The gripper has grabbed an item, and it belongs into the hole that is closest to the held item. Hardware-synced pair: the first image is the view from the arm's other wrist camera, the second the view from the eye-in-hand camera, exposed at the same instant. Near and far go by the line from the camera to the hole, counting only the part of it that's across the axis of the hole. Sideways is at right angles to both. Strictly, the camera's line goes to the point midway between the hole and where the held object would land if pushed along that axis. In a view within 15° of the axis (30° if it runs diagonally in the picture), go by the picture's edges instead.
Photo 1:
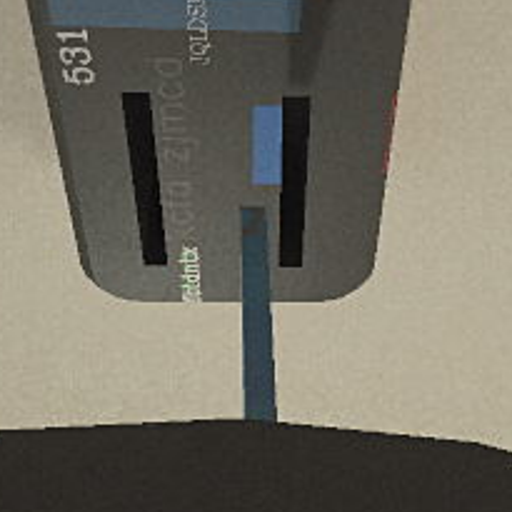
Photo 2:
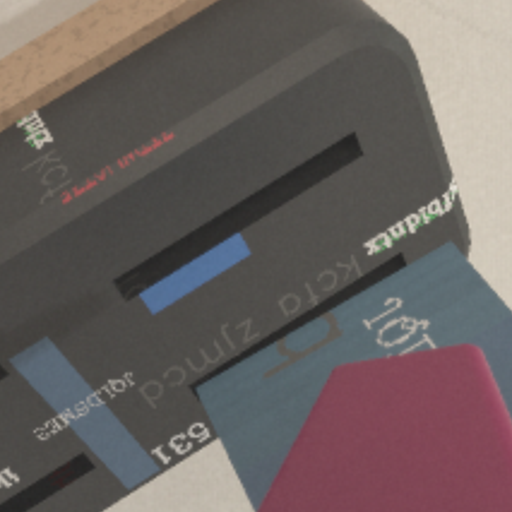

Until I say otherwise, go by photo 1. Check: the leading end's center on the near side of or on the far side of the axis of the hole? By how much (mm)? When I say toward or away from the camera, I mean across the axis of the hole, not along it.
far side, 1.0 mm
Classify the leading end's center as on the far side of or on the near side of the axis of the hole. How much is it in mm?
far side, 1.0 mm
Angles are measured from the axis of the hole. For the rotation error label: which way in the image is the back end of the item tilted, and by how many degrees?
Right, 2.7°
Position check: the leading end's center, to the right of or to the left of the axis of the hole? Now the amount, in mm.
left, 3.7 mm
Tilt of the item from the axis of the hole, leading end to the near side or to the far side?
far side
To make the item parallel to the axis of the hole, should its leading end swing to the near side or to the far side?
near side
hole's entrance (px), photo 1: [293, 189]
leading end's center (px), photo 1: [253, 298]
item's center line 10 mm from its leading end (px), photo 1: [256, 389]
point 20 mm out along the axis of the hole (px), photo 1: [295, 359]
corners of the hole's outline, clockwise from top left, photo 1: [282, 95], [311, 96], [302, 266], [278, 266]
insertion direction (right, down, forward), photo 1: [-0.05, -0.75, 0.66]
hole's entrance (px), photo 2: [240, 216]
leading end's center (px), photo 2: [327, 321]
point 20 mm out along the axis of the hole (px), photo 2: [340, 349]
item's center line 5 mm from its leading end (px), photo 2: [350, 356]
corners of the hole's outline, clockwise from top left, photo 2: [111, 281], [354, 130], [363, 154], [126, 302]
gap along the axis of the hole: 12.8 mm
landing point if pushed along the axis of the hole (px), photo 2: [266, 242]
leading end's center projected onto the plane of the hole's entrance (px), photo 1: [255, 195]
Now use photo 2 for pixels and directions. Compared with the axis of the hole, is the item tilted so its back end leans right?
no
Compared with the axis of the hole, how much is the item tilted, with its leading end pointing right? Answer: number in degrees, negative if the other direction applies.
2.7
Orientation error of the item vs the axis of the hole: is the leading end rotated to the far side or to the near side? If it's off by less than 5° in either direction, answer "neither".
neither
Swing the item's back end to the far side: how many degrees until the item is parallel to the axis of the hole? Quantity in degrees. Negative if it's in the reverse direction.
3.0
